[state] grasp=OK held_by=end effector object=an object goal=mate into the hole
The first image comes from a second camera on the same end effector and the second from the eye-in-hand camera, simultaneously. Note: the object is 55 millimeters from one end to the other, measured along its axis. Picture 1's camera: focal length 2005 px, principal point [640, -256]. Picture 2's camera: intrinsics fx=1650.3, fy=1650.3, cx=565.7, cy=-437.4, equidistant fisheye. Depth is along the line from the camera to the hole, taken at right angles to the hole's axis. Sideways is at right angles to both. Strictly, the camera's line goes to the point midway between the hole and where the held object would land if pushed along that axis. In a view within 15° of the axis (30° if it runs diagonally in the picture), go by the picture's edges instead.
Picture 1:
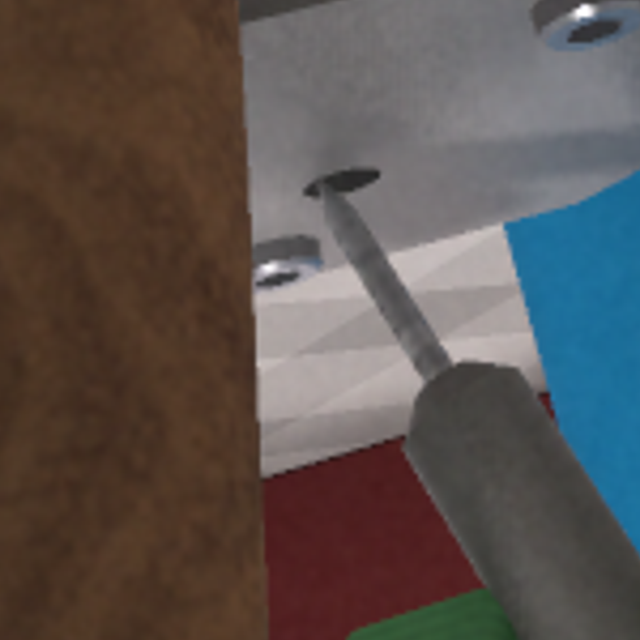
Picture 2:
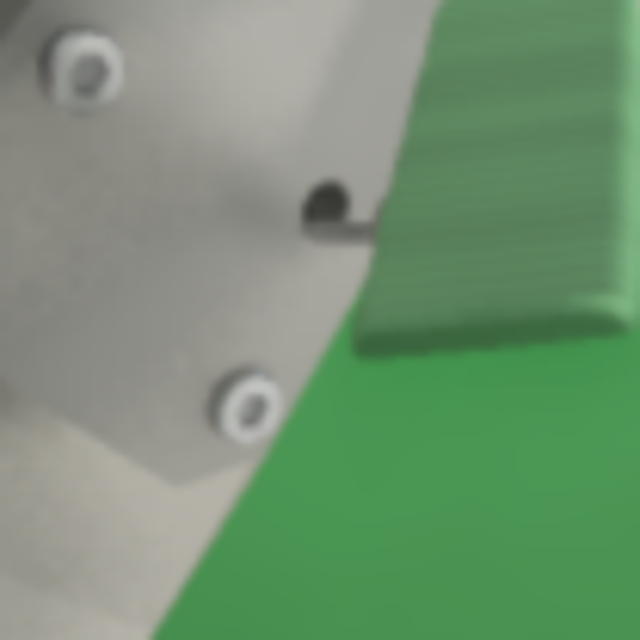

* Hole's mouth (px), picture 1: [342, 183]
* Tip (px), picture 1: [317, 179]
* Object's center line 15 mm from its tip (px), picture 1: [443, 380]
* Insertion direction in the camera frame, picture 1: [-0.27, -0.86, 0.44]
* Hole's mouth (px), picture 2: [326, 209]
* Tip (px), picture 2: [300, 232]
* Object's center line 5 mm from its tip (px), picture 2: [332, 233]
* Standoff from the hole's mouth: 0.2 mm
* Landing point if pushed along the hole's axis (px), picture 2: [298, 232]
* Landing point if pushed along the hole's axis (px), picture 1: [316, 176]
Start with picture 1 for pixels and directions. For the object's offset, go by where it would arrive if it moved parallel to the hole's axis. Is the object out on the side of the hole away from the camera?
No
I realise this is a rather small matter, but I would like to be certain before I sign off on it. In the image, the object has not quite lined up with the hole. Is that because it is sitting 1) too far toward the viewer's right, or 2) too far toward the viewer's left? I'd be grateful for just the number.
2
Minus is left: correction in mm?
1.4 mm
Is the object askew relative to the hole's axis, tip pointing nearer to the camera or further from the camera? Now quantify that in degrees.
7° further
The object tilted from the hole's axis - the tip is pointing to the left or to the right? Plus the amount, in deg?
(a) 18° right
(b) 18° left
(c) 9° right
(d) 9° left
b
